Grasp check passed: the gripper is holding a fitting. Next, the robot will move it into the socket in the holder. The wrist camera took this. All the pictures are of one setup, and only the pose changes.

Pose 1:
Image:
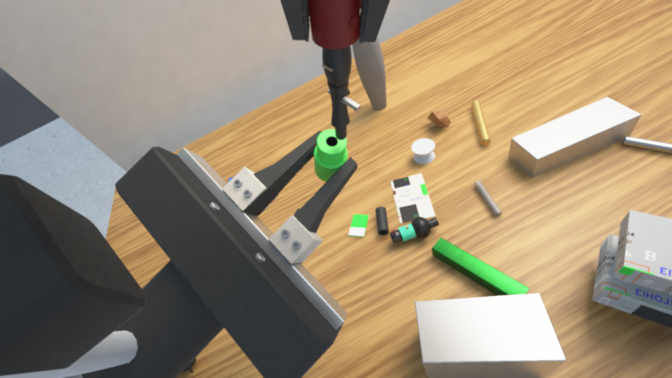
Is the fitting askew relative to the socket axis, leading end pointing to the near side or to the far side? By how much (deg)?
9 deg to the near side

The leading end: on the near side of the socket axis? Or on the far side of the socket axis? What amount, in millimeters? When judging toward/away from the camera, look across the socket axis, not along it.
1 mm to the near side
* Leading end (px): [341, 137]
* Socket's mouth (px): [331, 141]
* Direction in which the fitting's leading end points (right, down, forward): [0.05, 0.54, 0.84]

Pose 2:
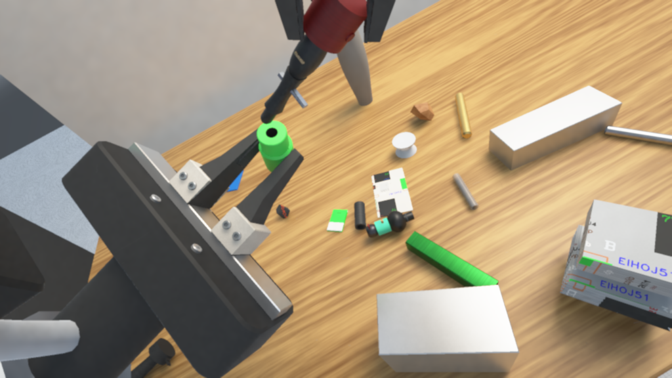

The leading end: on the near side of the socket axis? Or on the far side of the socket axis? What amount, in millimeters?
1 mm to the near side
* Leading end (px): [265, 120]
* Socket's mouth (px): [271, 132]
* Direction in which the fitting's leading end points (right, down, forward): [-0.56, 0.41, 0.72]
